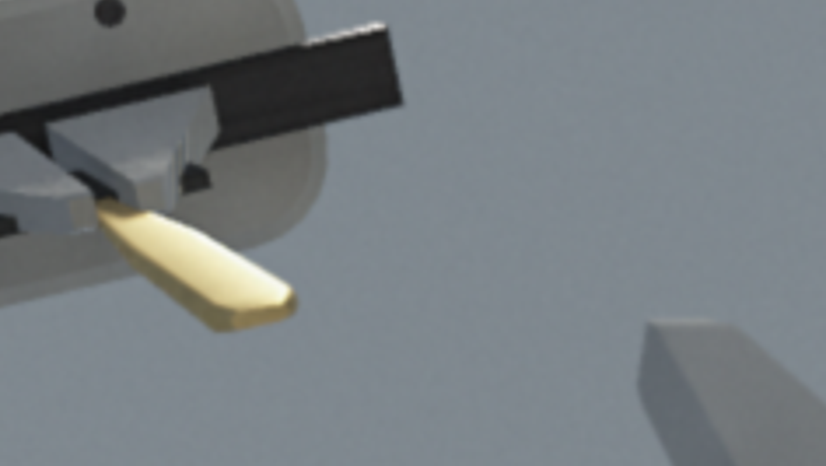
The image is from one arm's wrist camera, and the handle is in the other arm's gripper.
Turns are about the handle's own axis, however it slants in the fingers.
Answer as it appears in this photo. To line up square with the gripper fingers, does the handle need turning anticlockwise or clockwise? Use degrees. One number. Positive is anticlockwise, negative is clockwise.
0.0
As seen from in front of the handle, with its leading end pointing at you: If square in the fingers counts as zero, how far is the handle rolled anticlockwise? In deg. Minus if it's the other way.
0.0
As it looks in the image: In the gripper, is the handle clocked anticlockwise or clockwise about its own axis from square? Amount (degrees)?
0.0°
